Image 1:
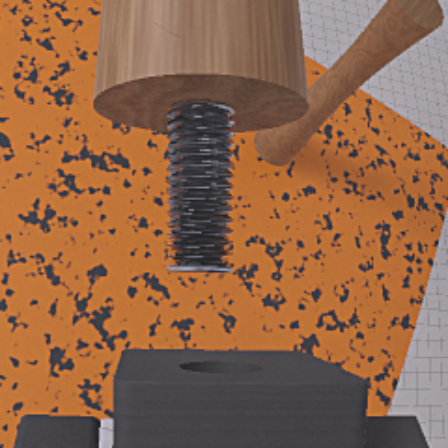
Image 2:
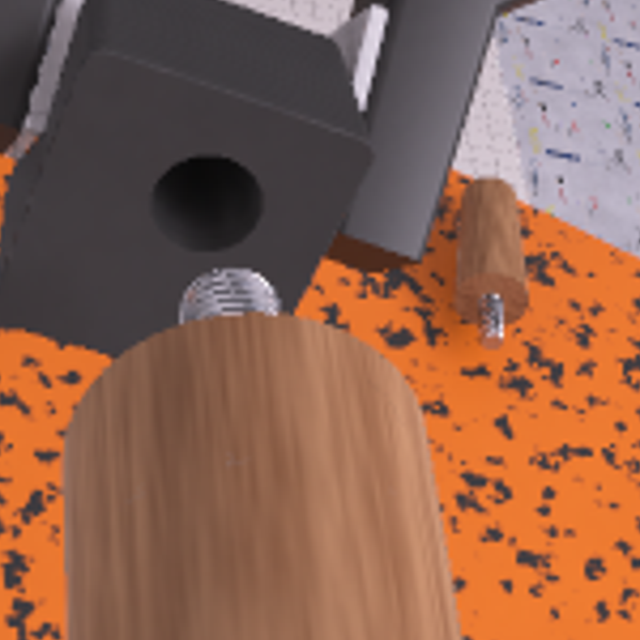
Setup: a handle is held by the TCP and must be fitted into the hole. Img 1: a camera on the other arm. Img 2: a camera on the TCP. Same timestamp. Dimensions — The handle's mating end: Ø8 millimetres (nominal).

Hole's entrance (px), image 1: (220, 367)
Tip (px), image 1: (198, 272)
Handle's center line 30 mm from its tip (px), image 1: (200, 24)
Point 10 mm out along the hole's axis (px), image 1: (222, 276)
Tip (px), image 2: (229, 307)
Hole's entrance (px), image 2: (206, 204)
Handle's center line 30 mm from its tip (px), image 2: (257, 576)
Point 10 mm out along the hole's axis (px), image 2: (213, 268)
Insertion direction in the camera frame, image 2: [0.00, -0.67, 0.74]
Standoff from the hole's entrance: 10.4 mm
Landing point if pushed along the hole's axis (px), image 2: (221, 238)
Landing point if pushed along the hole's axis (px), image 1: (196, 363)
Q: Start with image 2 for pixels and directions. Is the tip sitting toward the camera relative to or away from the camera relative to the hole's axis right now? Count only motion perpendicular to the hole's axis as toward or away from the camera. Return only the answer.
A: Away
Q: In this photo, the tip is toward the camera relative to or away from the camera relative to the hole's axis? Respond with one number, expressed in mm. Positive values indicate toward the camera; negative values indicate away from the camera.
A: -3.5
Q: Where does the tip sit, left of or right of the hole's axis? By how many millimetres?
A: Right, 0.9 mm
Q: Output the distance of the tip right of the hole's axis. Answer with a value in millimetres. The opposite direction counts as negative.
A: 0.9
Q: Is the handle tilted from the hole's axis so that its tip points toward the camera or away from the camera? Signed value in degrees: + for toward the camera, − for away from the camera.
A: 0
